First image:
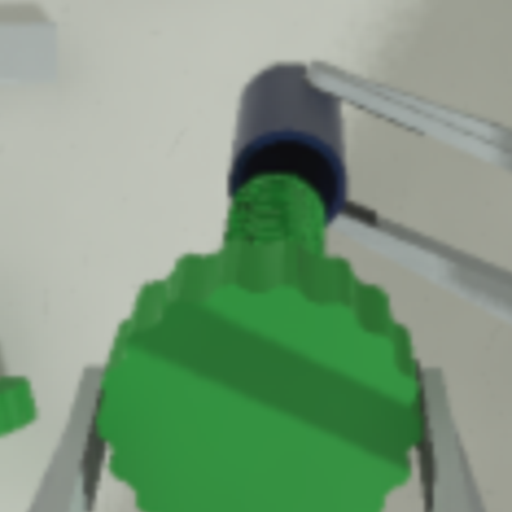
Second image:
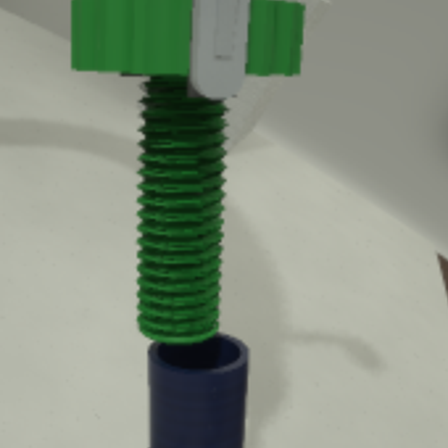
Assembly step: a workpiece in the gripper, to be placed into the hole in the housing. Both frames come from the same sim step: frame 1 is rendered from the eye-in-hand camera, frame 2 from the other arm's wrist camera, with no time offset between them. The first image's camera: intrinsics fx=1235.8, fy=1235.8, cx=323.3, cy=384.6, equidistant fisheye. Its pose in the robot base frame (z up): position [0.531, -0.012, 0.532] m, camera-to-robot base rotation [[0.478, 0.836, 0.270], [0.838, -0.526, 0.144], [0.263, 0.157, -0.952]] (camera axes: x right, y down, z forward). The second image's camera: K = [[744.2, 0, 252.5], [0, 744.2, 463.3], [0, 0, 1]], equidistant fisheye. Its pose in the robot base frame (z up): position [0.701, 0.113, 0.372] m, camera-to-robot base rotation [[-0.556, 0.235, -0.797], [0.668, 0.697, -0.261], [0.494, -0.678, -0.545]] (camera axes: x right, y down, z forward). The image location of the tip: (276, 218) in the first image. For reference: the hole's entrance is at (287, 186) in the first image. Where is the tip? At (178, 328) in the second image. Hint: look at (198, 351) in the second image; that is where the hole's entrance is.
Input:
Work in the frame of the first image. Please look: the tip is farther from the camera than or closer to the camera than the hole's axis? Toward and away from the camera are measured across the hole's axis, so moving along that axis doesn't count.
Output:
farther

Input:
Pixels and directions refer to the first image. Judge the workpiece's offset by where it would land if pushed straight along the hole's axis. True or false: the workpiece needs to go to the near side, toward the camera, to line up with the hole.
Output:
True

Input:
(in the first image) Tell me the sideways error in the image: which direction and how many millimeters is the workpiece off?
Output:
Left, 2 mm

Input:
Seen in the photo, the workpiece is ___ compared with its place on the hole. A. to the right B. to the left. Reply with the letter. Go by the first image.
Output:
B
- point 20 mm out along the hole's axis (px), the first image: (286, 228)
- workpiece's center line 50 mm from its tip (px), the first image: (265, 341)
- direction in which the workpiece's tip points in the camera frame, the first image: [0.00, -0.52, 0.85]
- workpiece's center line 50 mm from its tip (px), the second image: (183, 117)
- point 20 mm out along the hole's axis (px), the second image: (200, 272)
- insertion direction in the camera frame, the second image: [-0.06, 0.82, 0.56]
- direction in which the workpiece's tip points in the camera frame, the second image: [-0.06, 0.83, 0.55]
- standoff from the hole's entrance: 6 mm
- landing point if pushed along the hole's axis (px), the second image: (177, 349)
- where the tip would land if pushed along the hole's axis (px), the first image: (276, 206)
